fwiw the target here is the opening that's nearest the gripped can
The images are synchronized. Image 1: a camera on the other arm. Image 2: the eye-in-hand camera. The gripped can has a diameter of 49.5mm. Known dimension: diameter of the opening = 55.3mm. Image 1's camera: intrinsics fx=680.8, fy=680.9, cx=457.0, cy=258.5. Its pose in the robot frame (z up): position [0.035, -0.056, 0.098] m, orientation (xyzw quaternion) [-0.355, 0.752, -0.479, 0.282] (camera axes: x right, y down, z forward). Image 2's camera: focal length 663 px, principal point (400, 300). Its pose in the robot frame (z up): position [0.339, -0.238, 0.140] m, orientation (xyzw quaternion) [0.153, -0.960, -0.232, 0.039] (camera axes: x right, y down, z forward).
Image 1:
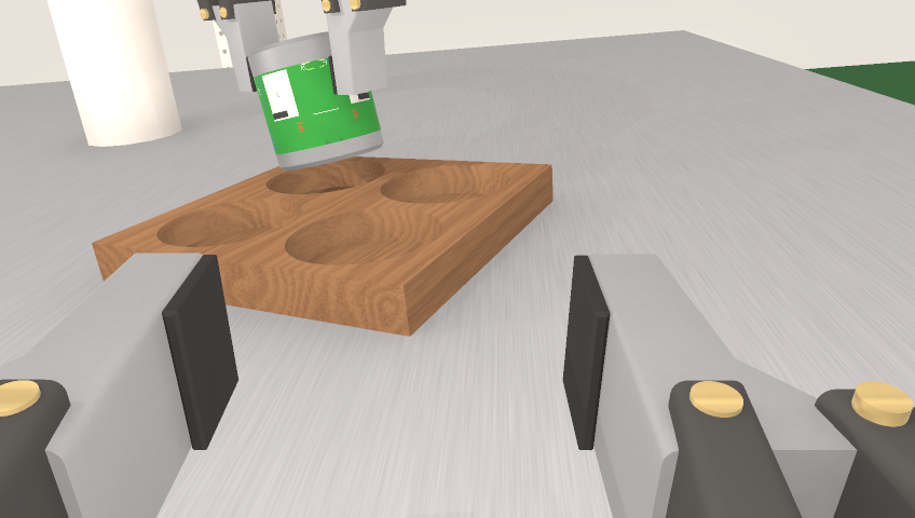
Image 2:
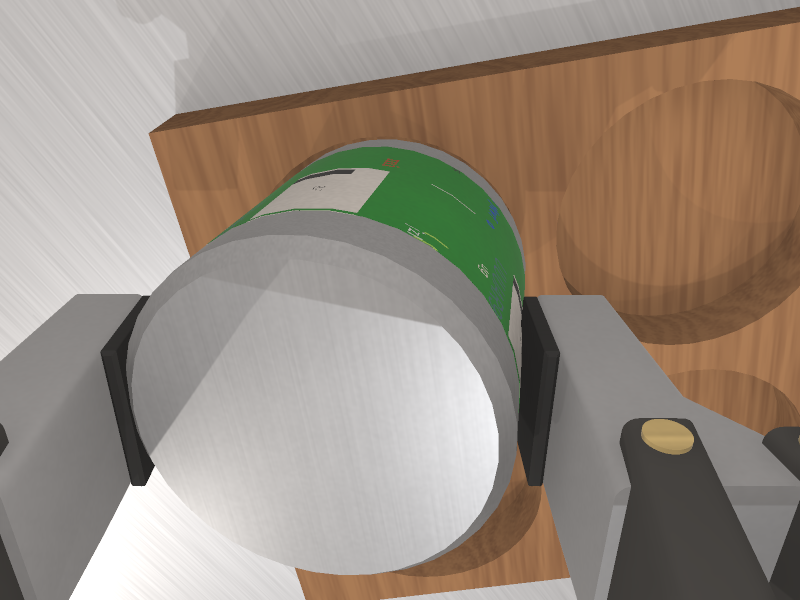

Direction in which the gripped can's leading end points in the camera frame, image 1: [0.22, 0.94, 0.25]
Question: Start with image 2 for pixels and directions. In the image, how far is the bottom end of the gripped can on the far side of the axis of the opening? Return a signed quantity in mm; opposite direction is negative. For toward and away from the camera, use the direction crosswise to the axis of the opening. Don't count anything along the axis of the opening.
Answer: -4.4
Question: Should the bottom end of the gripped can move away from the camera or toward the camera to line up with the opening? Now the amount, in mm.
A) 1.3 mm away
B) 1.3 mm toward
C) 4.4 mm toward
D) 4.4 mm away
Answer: D
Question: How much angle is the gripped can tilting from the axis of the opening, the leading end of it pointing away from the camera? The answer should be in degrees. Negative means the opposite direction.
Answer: 1
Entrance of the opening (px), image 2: (385, 272)
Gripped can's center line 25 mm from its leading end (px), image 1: (318, 104)
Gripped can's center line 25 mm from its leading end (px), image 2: (362, 327)
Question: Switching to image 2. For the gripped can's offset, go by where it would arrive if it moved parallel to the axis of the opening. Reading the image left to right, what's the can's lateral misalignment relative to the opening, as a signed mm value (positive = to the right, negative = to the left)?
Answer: +1.6 mm
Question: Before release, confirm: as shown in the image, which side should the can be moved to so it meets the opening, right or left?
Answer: Left
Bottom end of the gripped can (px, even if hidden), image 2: (393, 267)
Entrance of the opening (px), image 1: (326, 176)
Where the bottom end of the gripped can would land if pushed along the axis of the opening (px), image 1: (335, 173)
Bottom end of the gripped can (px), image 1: (333, 158)
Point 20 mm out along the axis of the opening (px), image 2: (383, 319)
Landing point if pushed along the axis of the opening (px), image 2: (394, 252)
